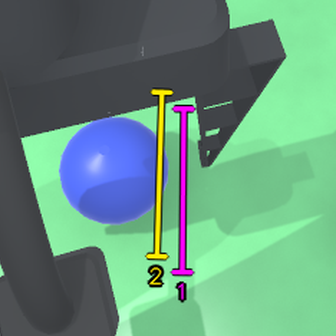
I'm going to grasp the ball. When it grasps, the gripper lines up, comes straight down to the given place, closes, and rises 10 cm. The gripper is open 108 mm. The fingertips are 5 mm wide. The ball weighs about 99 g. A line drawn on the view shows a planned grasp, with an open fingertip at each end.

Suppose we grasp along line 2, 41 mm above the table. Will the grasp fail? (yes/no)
yes
